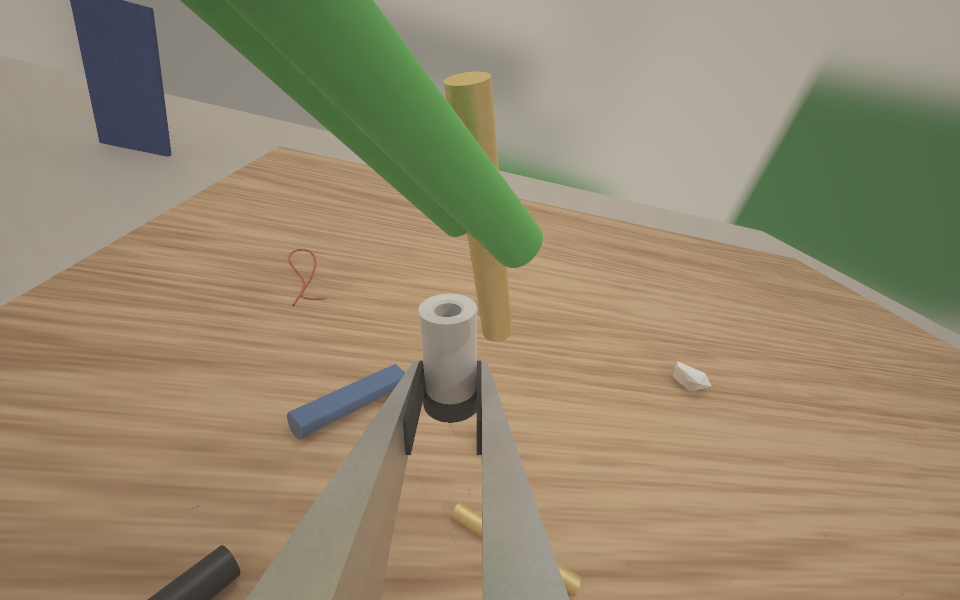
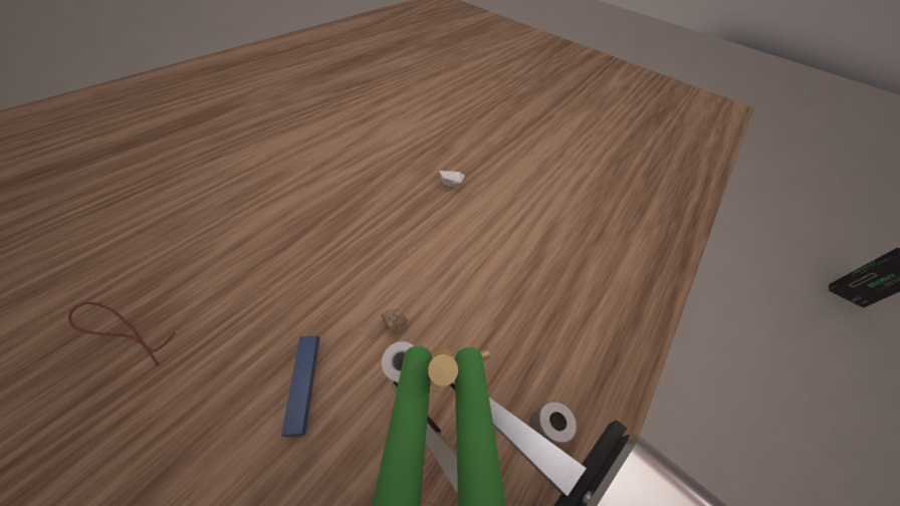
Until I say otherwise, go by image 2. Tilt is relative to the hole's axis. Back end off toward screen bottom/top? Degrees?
Toward screen bottom, 13°

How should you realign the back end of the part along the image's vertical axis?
Tilt it up

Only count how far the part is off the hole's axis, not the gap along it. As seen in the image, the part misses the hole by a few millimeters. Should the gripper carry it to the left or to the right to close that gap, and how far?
To the left, 22.9 mm

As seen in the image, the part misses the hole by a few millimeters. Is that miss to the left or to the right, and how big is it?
To the right, 22.9 mm

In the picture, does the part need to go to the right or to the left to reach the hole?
It needs to go to the left.

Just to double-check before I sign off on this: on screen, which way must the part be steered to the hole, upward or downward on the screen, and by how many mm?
Downward, 1.3 mm

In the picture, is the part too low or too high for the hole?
It's too high in the picture.

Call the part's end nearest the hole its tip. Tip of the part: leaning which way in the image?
Left

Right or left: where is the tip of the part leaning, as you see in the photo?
left
